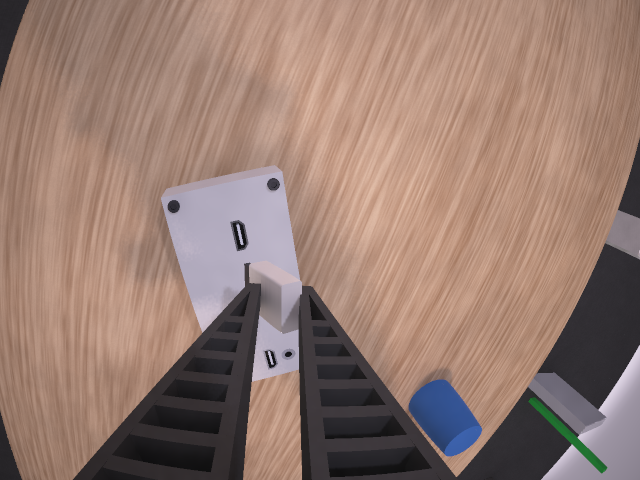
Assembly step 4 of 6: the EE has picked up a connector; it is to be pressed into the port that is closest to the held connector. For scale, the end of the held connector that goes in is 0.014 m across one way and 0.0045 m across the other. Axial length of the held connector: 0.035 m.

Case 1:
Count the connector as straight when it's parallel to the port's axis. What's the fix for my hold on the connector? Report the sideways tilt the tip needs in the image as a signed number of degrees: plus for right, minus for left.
20.8°

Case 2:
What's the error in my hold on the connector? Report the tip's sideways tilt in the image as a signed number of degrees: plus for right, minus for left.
-20.8°

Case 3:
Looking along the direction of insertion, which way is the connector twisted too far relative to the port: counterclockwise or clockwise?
clockwise

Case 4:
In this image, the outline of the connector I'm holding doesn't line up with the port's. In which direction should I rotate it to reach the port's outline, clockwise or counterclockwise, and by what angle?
Counterclockwise, 12.0°.

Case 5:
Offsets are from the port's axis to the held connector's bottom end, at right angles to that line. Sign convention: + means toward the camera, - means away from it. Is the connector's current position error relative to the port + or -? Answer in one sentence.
The error is -.
